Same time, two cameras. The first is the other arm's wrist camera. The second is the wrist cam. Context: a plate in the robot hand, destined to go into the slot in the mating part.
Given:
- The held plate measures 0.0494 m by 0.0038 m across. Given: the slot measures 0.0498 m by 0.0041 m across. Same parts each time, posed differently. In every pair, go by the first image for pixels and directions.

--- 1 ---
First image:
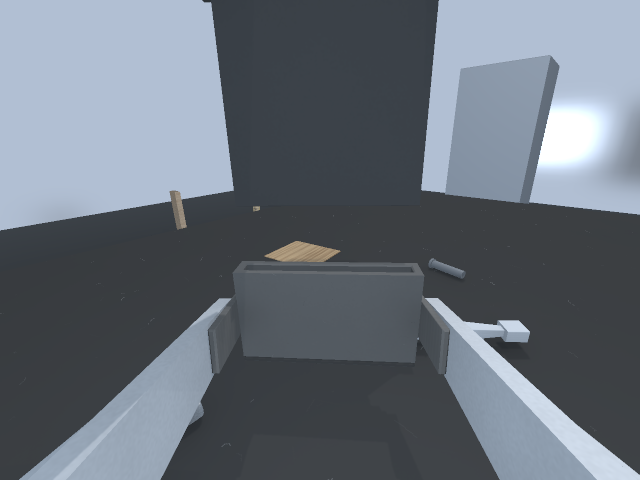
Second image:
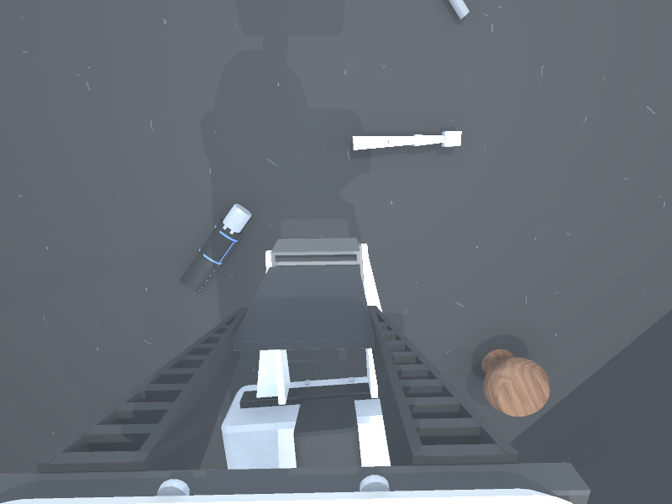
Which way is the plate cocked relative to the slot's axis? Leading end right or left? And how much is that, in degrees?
0 degrees

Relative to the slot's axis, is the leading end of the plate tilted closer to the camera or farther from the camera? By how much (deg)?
0 degrees

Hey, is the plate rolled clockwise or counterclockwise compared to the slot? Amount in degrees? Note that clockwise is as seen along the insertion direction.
0 degrees
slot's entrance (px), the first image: [326, 267]

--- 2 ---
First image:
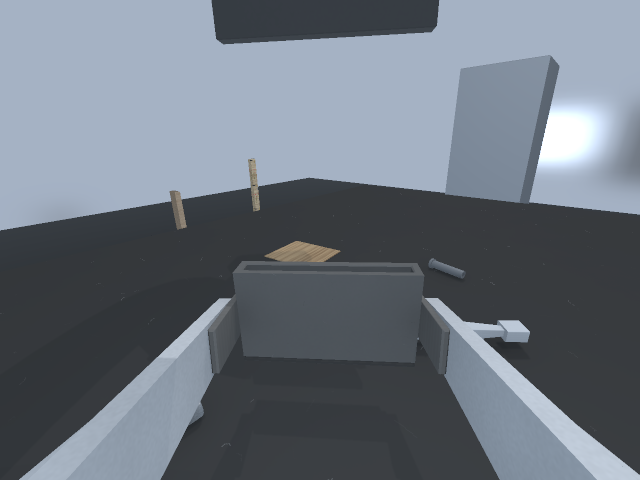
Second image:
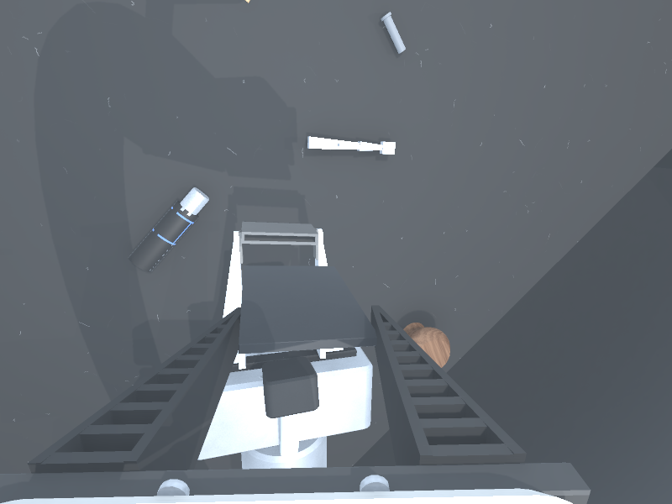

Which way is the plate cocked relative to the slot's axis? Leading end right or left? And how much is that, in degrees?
0 degrees

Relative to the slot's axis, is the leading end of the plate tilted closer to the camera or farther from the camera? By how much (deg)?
0 degrees

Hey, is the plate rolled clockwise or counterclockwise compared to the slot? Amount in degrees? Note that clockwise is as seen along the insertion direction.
0 degrees
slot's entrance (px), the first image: [326, 267]
